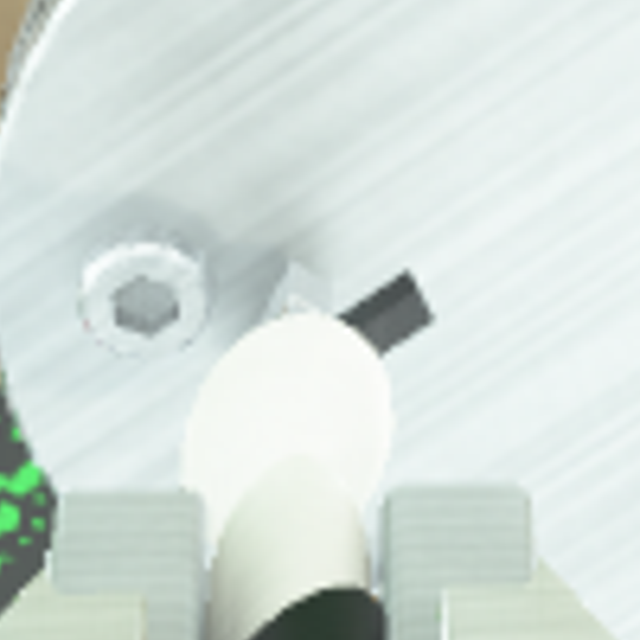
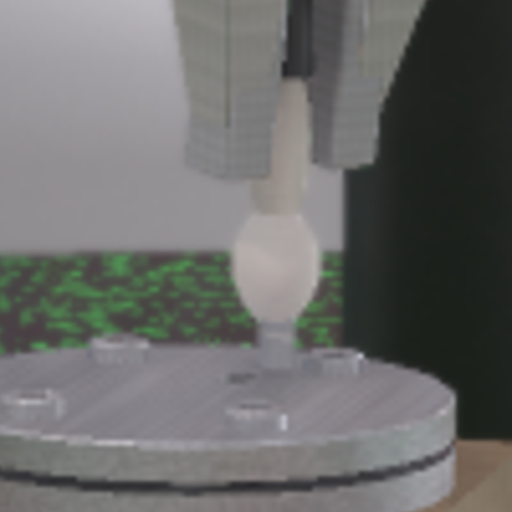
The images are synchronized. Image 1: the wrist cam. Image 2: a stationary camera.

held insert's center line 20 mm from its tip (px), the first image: (286, 565)
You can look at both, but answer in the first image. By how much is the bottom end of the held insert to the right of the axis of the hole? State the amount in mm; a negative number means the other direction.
-3.9
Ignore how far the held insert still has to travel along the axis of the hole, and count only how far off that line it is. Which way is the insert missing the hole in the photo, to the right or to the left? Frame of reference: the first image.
It's missing it to the left.
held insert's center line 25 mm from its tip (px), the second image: (278, 122)
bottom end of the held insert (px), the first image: (288, 315)
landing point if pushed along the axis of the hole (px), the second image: (274, 376)
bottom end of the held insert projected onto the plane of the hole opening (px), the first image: (288, 304)
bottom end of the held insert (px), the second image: (274, 366)
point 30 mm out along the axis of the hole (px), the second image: (239, 84)
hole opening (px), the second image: (235, 378)
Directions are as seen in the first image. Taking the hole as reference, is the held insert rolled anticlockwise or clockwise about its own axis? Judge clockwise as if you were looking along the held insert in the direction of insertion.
anticlockwise
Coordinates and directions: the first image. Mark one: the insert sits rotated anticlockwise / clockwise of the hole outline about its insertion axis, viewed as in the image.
anticlockwise
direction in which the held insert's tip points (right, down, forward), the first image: [-0.10, -0.41, 0.90]
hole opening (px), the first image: (370, 328)
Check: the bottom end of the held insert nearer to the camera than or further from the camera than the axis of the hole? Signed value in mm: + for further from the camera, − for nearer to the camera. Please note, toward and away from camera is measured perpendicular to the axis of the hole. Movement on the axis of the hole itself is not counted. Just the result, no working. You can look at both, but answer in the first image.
-1.5
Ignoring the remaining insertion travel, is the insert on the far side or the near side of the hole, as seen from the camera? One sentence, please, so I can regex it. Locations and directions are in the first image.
It is on the near side.
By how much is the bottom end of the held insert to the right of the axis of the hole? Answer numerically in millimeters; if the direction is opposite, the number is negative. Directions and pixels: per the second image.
3.9
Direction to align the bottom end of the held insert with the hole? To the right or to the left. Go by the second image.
left
